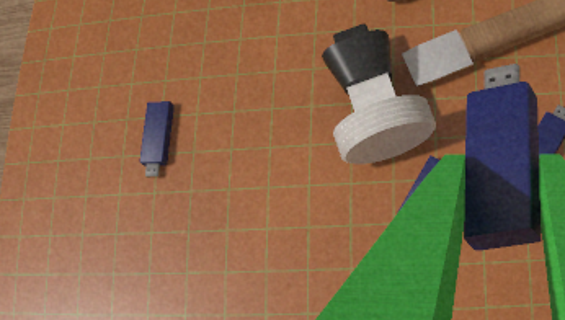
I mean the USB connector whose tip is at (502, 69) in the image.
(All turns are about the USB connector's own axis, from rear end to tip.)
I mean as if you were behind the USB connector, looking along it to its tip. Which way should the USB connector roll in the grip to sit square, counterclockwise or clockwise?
Clockwise
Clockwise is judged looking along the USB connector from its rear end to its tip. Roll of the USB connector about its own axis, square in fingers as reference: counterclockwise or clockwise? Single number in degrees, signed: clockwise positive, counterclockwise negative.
-19
